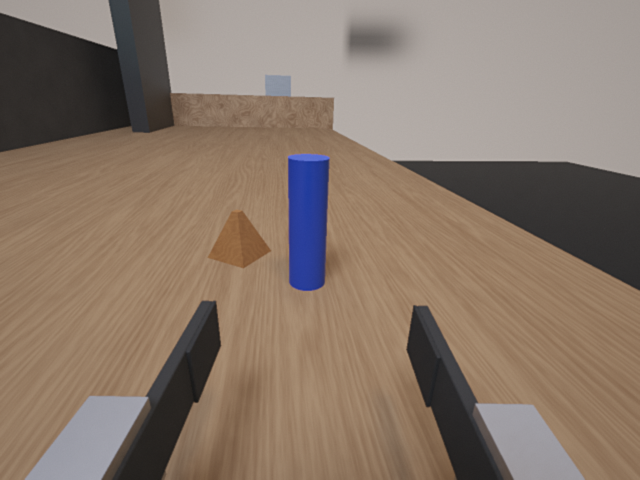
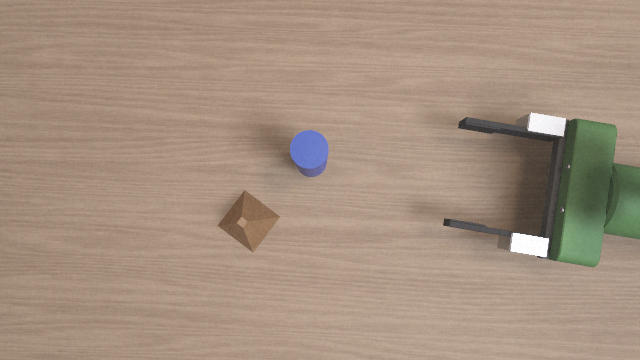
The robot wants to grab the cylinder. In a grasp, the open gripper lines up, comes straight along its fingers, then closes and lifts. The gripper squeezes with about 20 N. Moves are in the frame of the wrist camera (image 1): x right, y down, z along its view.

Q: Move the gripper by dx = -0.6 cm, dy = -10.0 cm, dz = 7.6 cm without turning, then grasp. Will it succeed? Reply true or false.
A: false

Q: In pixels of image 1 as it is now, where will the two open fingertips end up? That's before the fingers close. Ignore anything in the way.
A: (246, 134) and (367, 137)

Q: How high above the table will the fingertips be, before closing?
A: 11.0 cm
